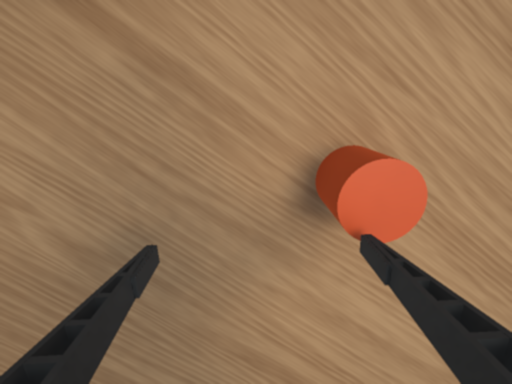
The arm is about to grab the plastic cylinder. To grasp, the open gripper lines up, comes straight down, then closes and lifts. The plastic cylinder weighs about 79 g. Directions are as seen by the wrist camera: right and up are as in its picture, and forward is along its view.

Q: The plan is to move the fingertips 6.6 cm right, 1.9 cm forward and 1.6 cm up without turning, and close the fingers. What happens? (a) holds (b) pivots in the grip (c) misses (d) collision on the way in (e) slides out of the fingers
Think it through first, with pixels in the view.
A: Open fingertips: [280, 219] and [456, 210]
Their height above the table: 3.4 cm
Way in: clear.
The fingers overlap it by 1.6 cm from their tips.
Width at the pads: 4.4 cm
Once gripped, the pads press on it about 20° from head-on.
Weight: about 79 g
Center of mass: [363, 189], 1.3 cm horizontally from the middle of where it's gripped
The pads can hold that.
Answer: a

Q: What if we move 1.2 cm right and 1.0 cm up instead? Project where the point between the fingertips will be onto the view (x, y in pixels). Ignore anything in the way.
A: [282, 228]

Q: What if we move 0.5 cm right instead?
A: [268, 248]
